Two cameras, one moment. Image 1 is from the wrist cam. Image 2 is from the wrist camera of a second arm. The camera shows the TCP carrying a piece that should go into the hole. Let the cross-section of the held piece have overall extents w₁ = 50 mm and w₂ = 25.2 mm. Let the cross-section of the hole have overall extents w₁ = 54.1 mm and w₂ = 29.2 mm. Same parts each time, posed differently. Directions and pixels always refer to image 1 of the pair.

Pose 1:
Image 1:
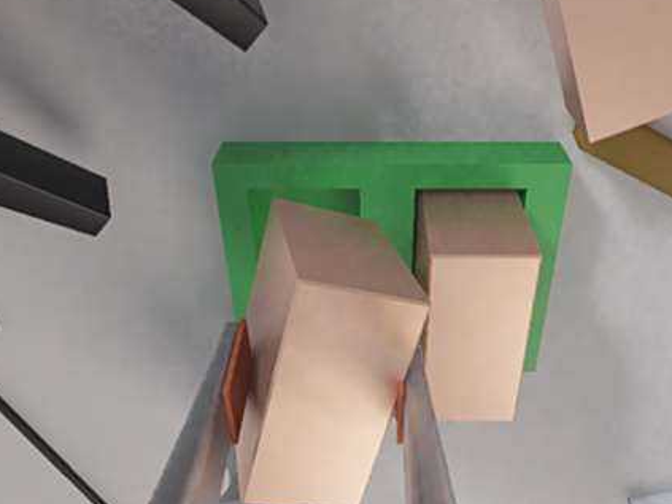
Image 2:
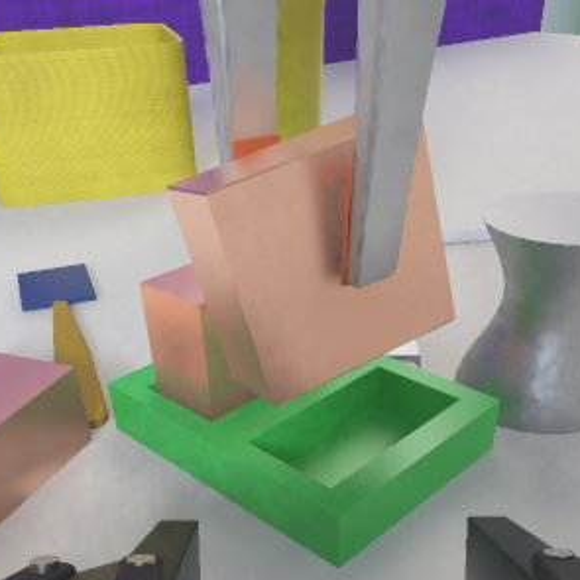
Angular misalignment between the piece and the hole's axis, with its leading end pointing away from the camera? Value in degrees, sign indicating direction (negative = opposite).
9
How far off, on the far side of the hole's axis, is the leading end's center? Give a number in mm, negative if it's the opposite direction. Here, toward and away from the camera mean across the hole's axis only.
-7
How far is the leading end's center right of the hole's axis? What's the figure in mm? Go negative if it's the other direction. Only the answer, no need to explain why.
-1
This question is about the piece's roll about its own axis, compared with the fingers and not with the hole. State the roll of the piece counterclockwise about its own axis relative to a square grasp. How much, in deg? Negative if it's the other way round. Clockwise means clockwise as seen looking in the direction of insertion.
-17
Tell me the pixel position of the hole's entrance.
(309, 279)
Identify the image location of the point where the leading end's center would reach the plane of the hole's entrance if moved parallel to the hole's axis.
(307, 257)

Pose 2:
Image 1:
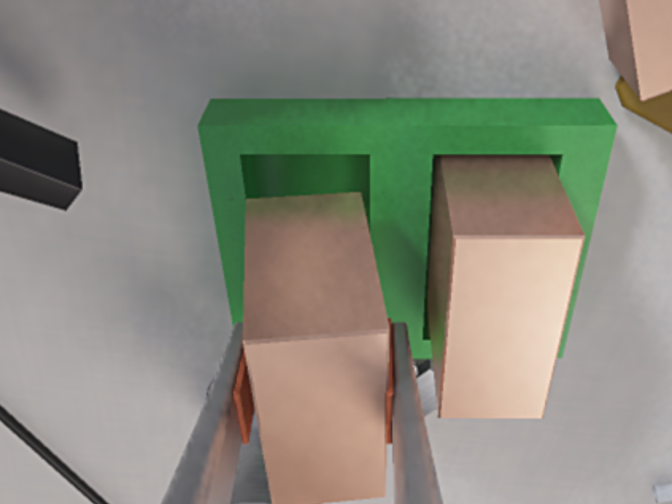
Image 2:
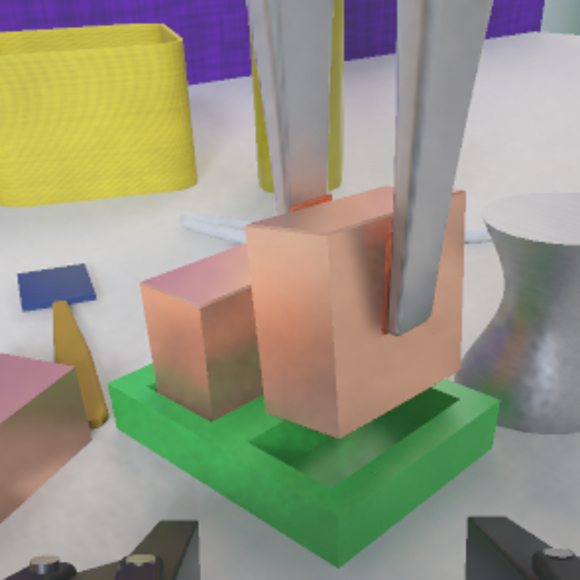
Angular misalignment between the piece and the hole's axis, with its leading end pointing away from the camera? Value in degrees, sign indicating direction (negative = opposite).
-2
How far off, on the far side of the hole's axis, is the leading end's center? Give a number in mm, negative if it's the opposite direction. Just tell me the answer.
3
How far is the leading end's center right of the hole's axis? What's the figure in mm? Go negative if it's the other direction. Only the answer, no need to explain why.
1
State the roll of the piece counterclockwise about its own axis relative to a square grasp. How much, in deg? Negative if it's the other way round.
0
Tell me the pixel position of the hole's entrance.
(312, 257)
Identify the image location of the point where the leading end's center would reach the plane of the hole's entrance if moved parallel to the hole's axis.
(312, 268)

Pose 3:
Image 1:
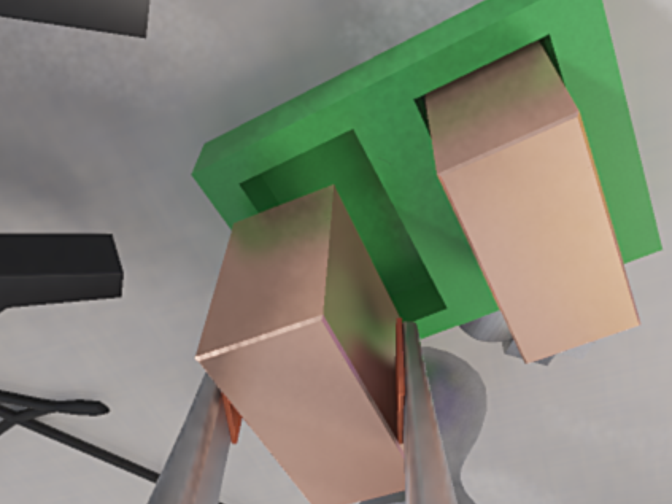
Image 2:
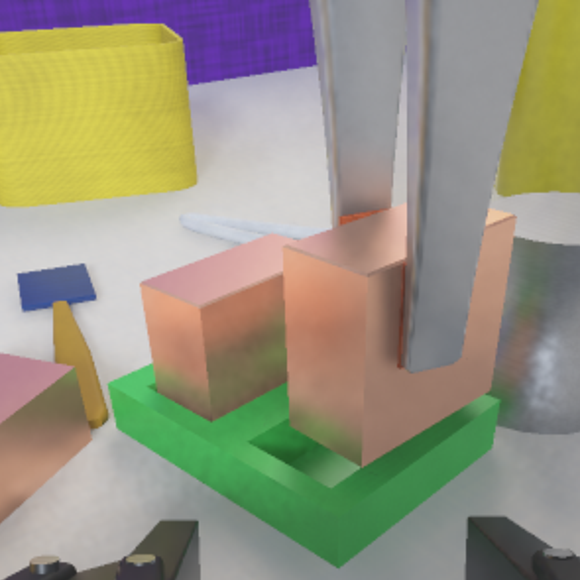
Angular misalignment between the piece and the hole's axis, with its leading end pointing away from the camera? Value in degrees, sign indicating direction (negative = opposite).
0
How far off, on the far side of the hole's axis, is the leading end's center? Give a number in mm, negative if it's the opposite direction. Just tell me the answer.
8
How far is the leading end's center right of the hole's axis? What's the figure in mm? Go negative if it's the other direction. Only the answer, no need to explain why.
-5
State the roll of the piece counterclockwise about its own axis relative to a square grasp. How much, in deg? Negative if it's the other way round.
22
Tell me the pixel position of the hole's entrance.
(350, 250)
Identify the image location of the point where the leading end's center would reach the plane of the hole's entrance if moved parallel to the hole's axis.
(330, 276)

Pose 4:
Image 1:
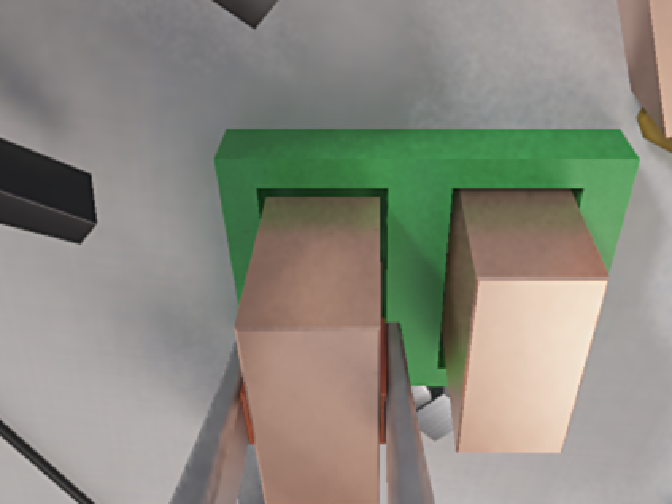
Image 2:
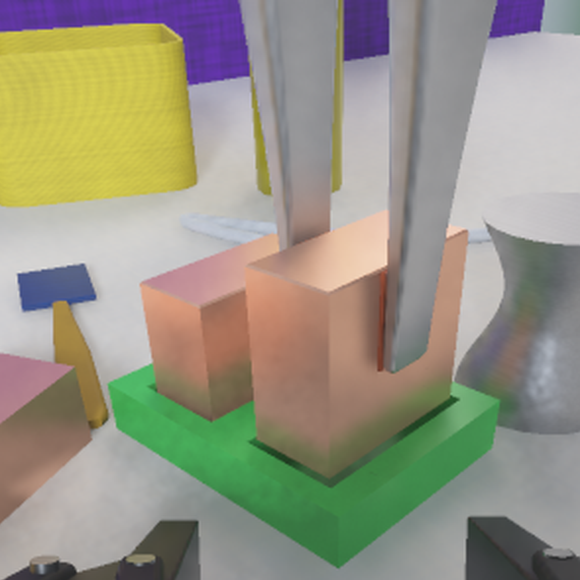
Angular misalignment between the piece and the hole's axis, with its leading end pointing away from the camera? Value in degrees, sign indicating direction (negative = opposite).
0
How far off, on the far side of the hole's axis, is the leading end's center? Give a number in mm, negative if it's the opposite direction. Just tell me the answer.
0
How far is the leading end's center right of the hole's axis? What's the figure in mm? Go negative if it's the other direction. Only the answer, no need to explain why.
0
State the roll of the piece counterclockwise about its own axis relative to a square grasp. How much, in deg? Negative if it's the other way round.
0
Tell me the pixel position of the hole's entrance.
(327, 287)
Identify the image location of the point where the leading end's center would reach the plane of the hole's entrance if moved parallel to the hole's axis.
(328, 287)

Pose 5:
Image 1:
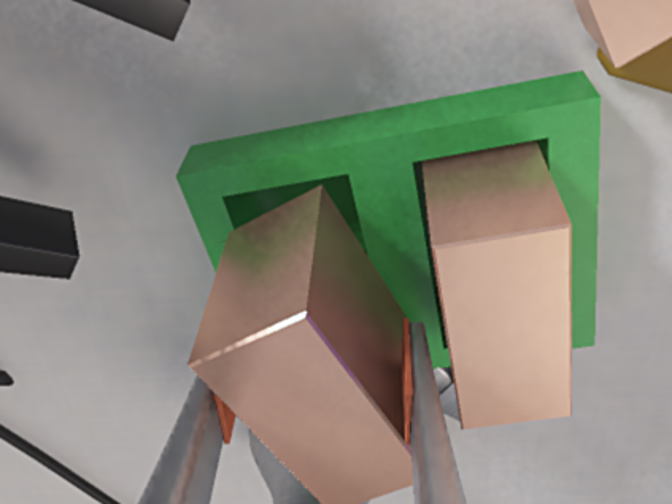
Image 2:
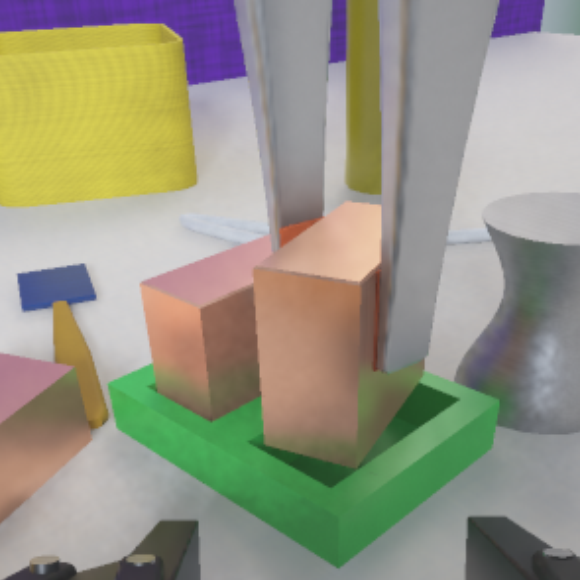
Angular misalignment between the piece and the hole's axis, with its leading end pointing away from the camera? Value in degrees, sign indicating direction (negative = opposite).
0
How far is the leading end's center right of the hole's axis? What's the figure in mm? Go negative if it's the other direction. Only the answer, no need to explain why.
4
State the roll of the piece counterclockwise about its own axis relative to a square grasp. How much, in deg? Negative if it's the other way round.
28
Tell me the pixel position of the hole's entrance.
(314, 284)
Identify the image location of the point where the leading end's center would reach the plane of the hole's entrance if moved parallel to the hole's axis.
(331, 285)

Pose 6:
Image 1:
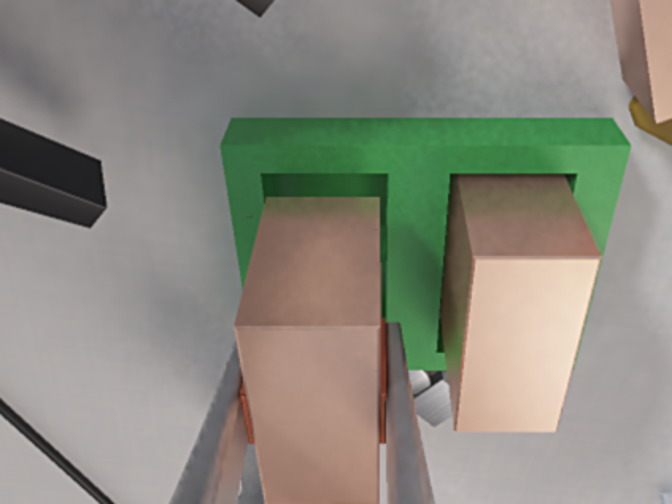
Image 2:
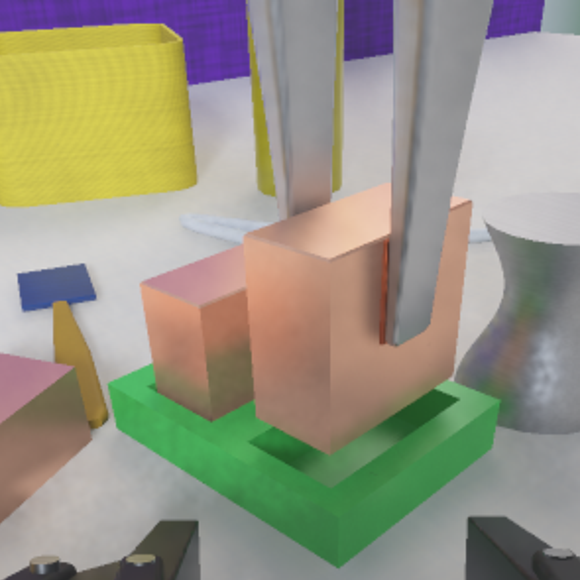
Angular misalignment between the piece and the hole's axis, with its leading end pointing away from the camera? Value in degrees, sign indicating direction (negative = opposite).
0
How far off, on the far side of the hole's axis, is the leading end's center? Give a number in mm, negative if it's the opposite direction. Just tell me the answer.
0
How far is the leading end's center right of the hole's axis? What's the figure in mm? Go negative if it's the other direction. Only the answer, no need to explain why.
0
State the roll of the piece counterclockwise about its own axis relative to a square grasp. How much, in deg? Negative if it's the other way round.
0
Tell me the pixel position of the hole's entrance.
(329, 272)
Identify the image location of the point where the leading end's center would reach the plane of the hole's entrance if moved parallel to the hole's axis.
(329, 272)
